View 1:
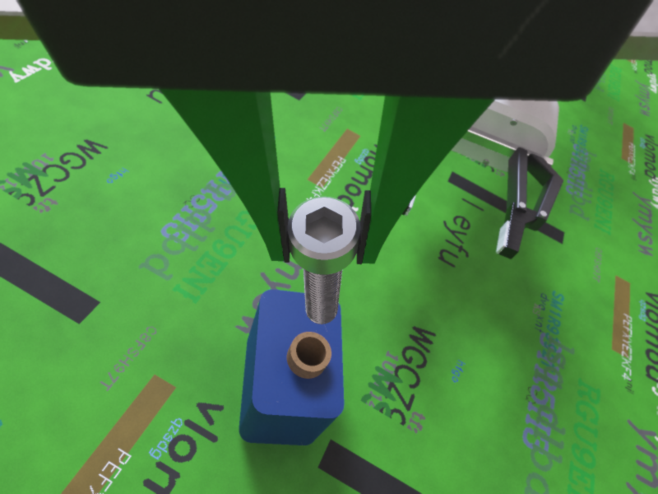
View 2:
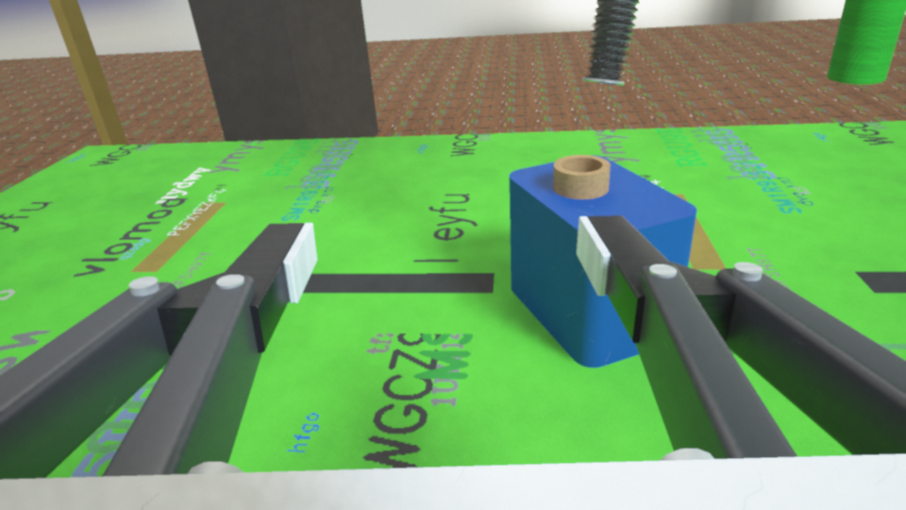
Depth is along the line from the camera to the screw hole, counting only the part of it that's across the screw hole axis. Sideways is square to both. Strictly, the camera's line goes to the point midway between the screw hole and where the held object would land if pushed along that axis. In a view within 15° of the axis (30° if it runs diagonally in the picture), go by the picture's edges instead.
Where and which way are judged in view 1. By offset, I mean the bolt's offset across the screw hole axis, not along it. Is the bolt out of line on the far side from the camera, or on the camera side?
On the far side from the camera, 5.1 mm.

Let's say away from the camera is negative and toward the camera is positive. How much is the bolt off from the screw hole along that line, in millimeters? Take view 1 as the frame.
-5.1 mm

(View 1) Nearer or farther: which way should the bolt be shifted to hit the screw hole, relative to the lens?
Nearer

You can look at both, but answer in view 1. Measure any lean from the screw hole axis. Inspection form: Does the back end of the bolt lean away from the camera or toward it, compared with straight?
The back end leans 13.7° toward the camera.

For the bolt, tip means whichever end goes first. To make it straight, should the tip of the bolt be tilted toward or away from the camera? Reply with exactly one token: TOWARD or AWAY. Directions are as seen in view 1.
TOWARD

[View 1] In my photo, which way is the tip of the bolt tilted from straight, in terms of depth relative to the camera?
Away from the camera

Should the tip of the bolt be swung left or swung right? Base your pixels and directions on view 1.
It should be swung left.

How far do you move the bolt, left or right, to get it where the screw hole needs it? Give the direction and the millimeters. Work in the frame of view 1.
5.8 mm right
